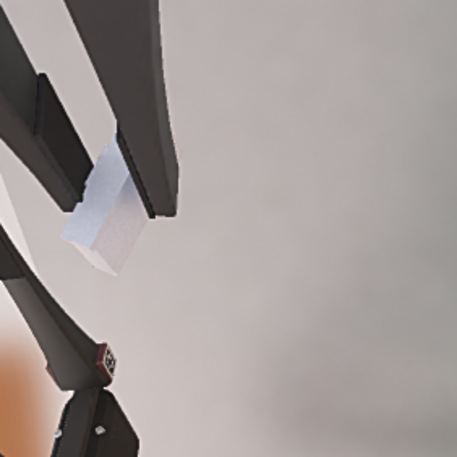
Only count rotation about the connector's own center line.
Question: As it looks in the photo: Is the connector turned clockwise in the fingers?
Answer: Yes
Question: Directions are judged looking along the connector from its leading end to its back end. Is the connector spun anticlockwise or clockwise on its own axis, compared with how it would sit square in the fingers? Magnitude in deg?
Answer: 24° anticlockwise
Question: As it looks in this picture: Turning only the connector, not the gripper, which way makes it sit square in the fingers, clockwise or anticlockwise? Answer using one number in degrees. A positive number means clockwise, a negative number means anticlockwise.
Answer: -24
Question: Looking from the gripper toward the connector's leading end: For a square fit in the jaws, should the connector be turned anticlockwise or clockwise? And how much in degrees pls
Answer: 24° anticlockwise
